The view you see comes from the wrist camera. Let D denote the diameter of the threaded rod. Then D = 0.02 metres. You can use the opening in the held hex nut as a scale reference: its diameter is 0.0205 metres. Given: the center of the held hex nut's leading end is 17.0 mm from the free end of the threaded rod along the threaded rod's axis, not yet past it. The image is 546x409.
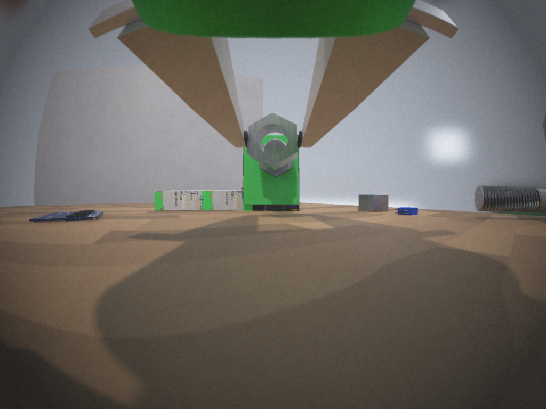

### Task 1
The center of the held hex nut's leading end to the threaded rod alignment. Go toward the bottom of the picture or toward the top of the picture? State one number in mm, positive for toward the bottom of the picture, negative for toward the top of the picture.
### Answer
-0.1
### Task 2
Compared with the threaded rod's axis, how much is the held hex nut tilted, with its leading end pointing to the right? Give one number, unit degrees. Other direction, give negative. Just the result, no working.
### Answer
4
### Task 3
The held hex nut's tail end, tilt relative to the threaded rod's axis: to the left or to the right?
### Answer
Left
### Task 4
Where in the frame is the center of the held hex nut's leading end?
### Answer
x=274, y=145
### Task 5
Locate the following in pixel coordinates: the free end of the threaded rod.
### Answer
x=275, y=150
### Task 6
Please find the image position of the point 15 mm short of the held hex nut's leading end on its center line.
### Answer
x=272, y=139
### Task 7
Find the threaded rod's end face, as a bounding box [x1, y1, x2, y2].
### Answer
[263, 139, 286, 161]
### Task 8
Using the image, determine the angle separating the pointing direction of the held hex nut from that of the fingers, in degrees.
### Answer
13°
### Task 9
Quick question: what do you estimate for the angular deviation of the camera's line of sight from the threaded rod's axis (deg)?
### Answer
12°
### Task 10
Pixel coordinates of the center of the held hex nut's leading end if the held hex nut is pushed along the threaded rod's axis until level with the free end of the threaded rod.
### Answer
x=275, y=150
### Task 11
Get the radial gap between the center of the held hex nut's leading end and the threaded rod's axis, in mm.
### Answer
0.2 mm
